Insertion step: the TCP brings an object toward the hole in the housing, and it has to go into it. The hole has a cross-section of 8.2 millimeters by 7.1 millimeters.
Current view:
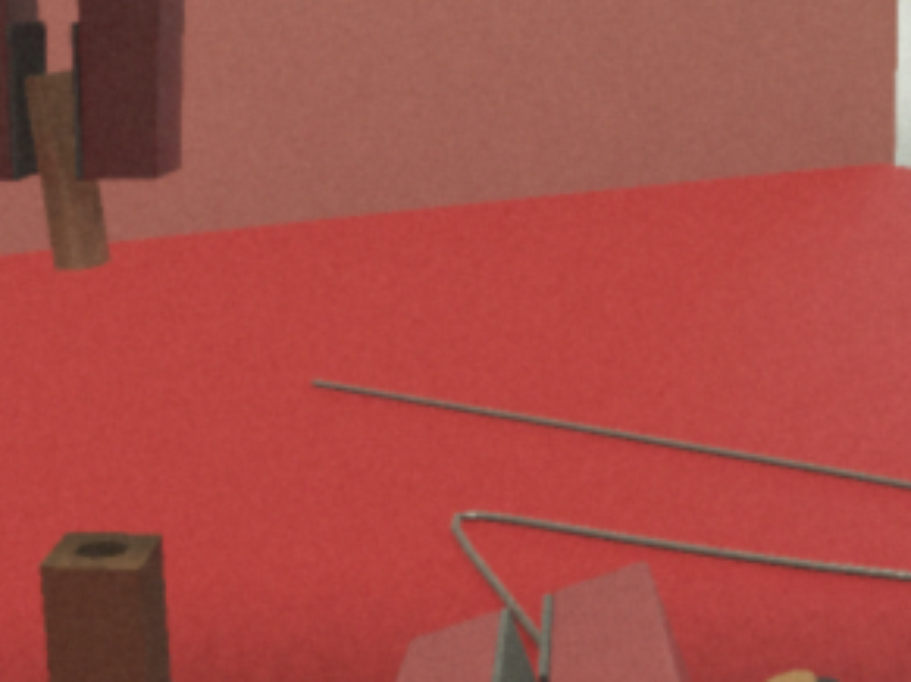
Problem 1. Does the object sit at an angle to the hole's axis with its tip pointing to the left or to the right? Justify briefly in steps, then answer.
Tip at (83, 265)
20 mm back along its center line: (60, 119)
If it were straight, that would be at (76, 117)
The difference has a component of 16.6 px to the left
At about 7.48 px/mm, that's 16.6 / 7.48 = 2.2 mm
Its tail end leans asin(2.2 / 20) = 6° that way, so its tip points to the right
Answer: right

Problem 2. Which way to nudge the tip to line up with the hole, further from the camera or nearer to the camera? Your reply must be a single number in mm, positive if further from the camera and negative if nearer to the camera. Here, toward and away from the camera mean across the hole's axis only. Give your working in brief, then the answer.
Tip at (83, 265), hole at (101, 549)
Gap along the axis ≈ 40.5 mm
Pushed straight in, it lands at (99, 552)
Its miss has a component of 2.2 px nearer to the camera
Scale that way ≈ 2.26 px/mm
Offset = 2.2 / 2.26 = 1.0 mm
Answer: +1.0

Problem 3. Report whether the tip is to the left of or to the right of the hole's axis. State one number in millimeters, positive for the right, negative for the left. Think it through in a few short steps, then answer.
Tip at (83, 265), hole at (101, 549)
Gap along the axis ≈ 40.5 mm
Pushed straight in, it lands at (99, 552)
Its miss has a component of 2.2 px to the left
Scale that way ≈ 7.11 px/mm
Offset = 2.2 / 7.11 = 0.3 mm
Answer: -0.3

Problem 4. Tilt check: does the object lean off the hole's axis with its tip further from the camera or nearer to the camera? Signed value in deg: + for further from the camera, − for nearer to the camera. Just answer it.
-2
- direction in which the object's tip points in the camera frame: [0.13, 0.97, 0.21]
